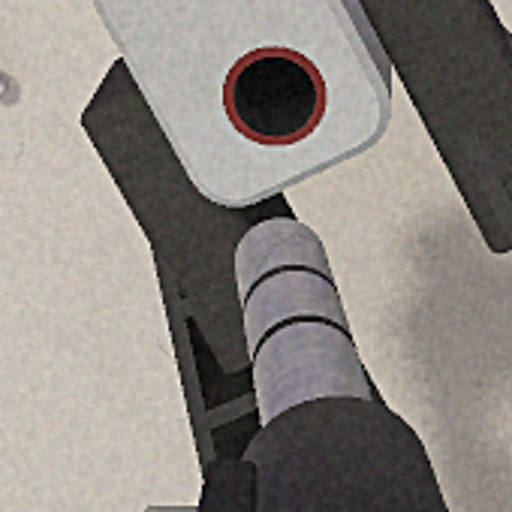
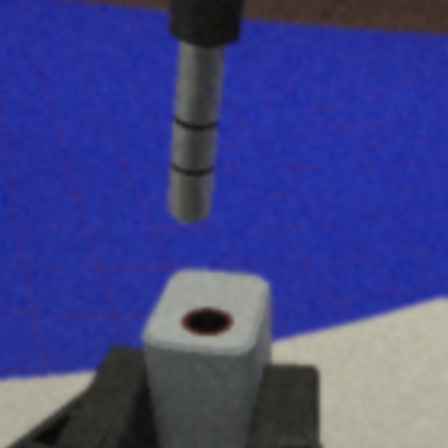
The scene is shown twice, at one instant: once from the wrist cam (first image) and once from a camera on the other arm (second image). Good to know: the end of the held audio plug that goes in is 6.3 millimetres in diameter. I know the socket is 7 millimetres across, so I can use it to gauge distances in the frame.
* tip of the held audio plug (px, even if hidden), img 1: (279, 255)
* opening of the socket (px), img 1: (274, 96)
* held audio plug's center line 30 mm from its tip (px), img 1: (334, 484)
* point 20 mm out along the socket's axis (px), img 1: (255, 174)
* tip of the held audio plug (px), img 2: (188, 215)
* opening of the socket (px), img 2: (207, 321)
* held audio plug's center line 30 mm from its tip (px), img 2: (203, 32)
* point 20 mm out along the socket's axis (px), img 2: (200, 221)
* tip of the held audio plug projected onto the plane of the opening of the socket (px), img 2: (197, 338)
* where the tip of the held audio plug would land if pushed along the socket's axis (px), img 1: (297, 151)

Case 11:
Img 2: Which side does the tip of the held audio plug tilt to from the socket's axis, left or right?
left

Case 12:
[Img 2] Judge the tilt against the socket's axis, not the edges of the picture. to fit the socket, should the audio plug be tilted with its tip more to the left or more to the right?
right

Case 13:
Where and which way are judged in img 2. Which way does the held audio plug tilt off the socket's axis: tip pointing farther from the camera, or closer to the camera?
farther

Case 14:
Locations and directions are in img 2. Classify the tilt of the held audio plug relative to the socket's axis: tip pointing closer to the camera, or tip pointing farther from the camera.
farther

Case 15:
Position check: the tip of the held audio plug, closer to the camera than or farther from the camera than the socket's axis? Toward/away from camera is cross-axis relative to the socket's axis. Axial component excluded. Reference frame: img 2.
closer
